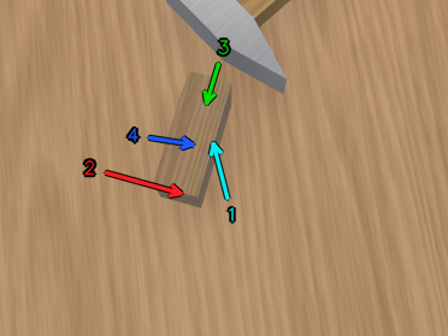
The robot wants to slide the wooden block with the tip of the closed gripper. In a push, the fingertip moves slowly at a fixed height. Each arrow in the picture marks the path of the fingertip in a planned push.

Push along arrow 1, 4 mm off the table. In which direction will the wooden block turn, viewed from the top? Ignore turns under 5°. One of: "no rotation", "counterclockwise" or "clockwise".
counterclockwise
